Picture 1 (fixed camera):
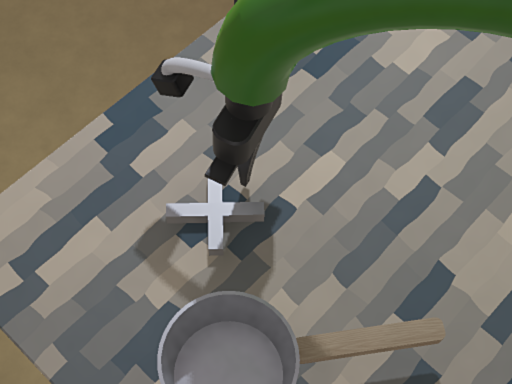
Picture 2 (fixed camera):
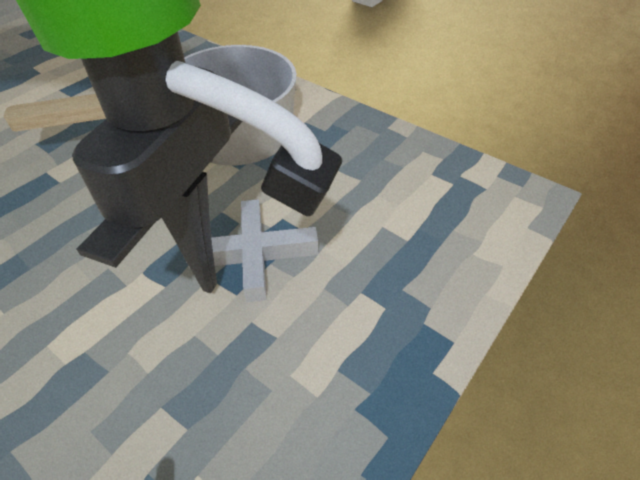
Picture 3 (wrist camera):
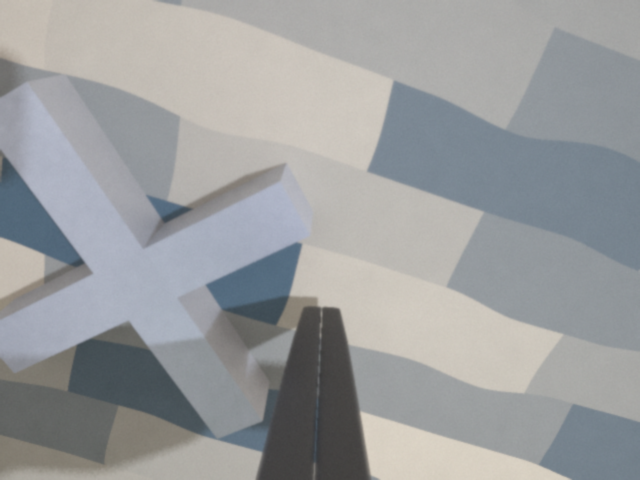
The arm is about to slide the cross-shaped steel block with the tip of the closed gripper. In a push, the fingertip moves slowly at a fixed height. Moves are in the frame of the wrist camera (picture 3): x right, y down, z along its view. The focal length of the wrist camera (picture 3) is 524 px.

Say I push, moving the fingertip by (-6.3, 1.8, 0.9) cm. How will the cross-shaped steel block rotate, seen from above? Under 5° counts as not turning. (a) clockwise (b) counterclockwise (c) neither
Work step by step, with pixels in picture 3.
The push goes from (321, 315) to (108, 370).
In picture 3, it goes mostly left.
The center of mass is at (147, 270).
The push's line passes below the center of mass.
Pushing left, below the center of mass, turns it clockwise.
Answer: a
